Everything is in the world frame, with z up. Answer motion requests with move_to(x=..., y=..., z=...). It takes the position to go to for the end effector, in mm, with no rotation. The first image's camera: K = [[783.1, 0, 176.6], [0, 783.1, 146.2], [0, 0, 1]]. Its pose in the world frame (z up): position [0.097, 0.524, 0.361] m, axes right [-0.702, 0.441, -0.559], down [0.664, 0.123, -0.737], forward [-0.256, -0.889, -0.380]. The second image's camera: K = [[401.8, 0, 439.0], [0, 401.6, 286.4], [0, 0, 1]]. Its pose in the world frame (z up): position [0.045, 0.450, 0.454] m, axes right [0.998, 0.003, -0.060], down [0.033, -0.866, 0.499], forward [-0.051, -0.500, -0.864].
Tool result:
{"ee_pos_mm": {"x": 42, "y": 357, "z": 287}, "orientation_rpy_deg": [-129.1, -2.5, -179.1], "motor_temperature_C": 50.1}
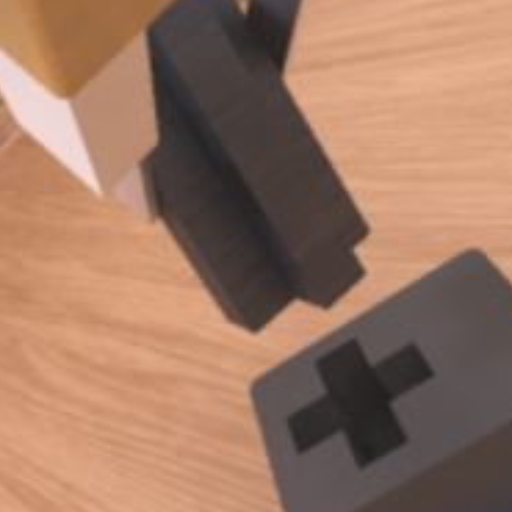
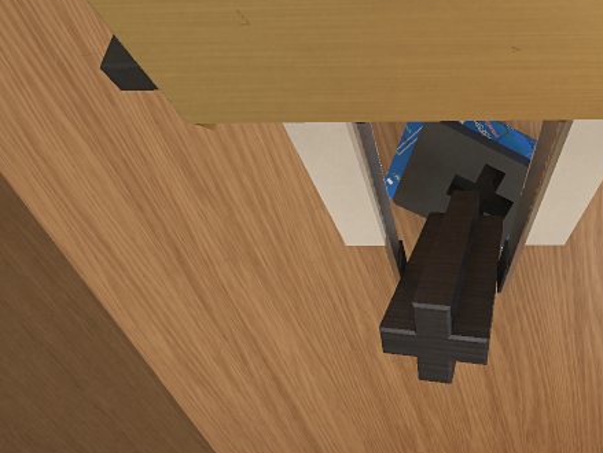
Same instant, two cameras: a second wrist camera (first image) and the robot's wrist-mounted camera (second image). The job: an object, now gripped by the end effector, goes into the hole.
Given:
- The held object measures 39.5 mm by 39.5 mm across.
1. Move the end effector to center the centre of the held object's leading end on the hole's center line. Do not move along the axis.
move_to(x=50, y=361, z=287)
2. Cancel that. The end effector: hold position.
move_to(x=42, y=357, z=287)
